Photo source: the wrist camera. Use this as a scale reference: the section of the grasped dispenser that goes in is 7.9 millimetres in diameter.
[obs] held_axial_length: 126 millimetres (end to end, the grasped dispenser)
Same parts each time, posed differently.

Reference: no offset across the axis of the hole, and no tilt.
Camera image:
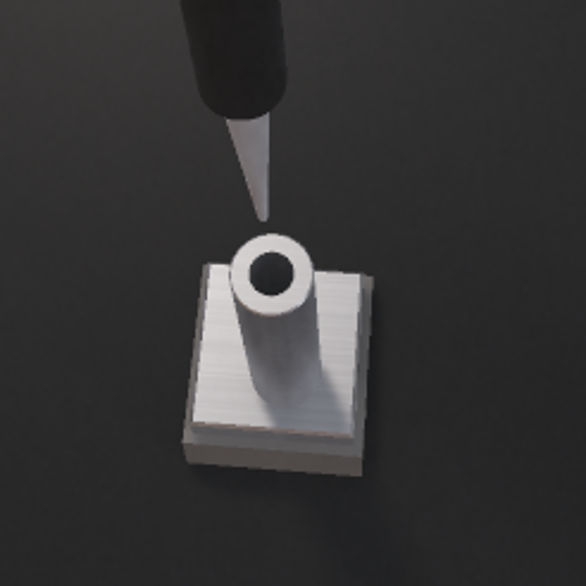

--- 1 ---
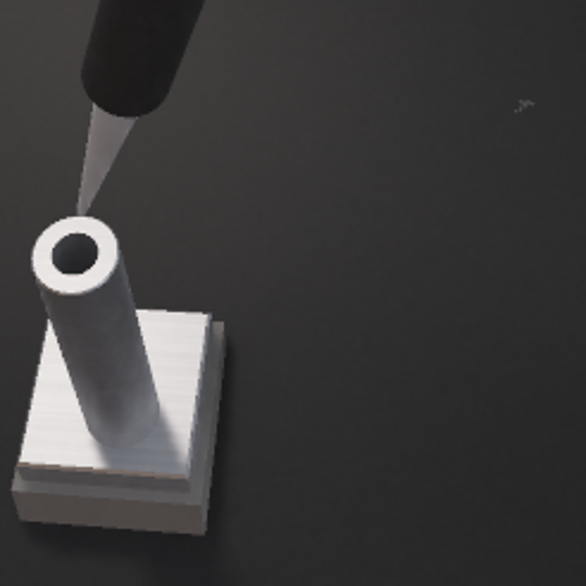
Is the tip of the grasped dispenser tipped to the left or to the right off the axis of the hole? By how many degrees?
12 degrees left

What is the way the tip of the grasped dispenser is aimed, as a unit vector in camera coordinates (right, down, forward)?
[-0.23, 0.51, 0.83]

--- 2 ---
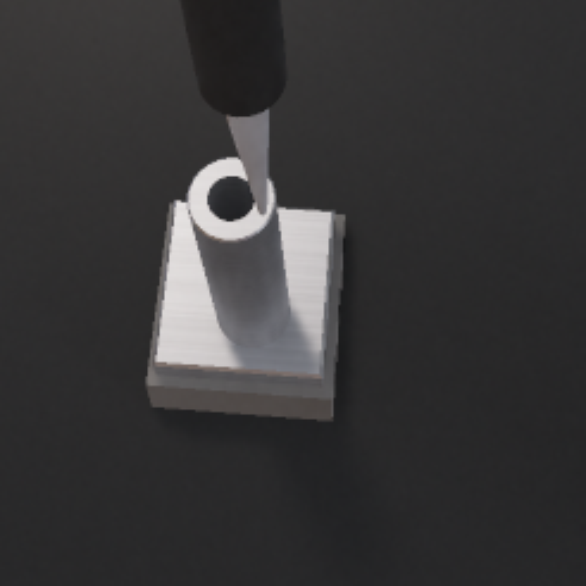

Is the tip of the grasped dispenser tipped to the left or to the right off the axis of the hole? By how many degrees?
0 degrees

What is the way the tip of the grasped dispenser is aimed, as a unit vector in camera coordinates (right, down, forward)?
[0.04, 0.51, 0.86]

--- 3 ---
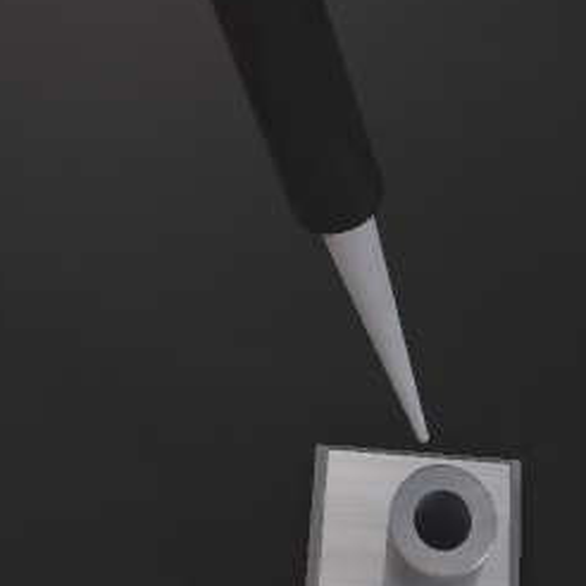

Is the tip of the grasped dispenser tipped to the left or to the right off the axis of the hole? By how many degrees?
13 degrees right

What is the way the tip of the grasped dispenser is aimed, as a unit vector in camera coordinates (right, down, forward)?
[0.25, 0.77, 0.58]

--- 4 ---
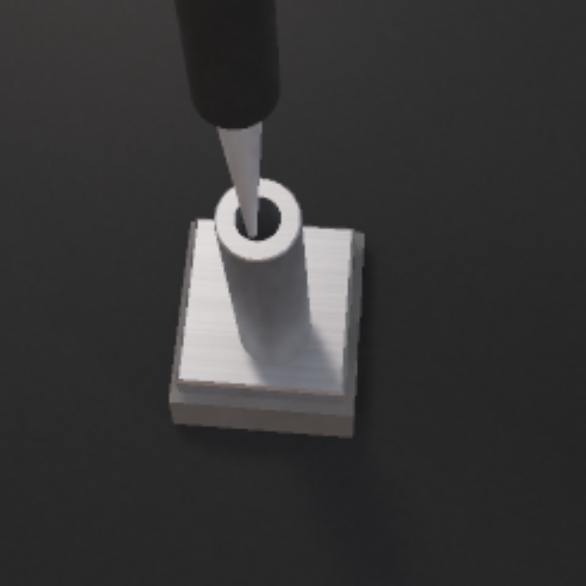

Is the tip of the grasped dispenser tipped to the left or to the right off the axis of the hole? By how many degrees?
1 degree left

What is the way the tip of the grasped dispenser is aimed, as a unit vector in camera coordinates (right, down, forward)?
[0.02, 0.54, 0.84]

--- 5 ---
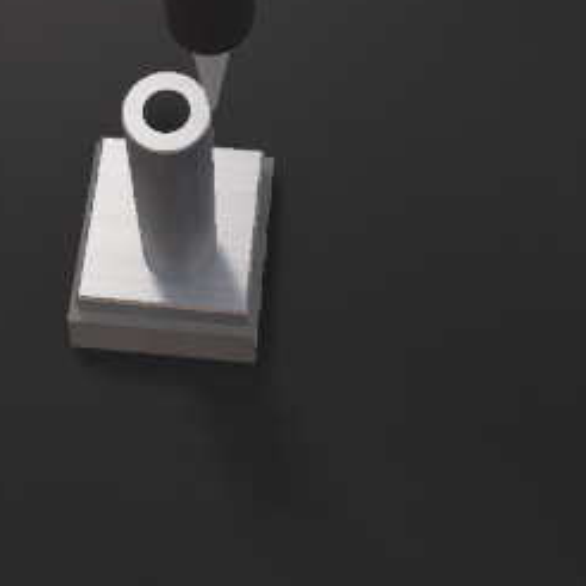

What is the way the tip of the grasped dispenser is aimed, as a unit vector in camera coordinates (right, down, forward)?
[-0.04, 0.35, 0.93]

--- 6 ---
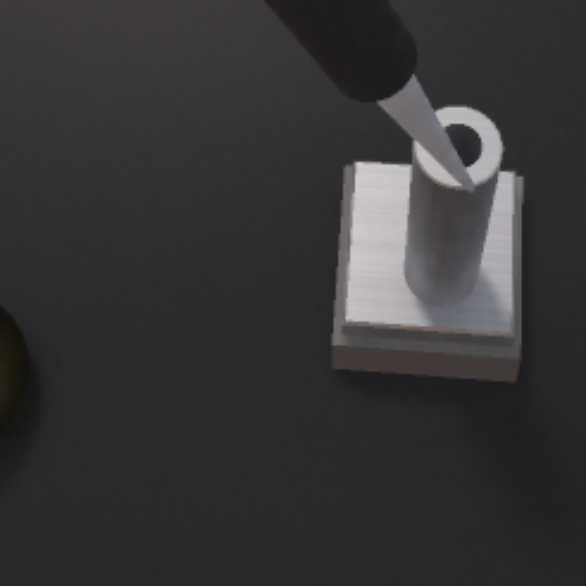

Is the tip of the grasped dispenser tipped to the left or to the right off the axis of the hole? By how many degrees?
17 degrees right

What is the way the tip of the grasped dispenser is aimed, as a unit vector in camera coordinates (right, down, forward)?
[0.34, 0.47, 0.82]

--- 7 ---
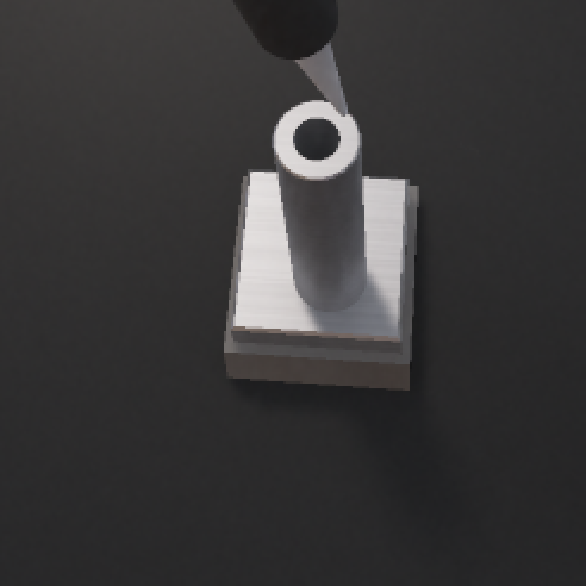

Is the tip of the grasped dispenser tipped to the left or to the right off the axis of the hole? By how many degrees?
7 degrees right

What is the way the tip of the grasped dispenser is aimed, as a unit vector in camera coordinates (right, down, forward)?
[0.16, 0.36, 0.92]
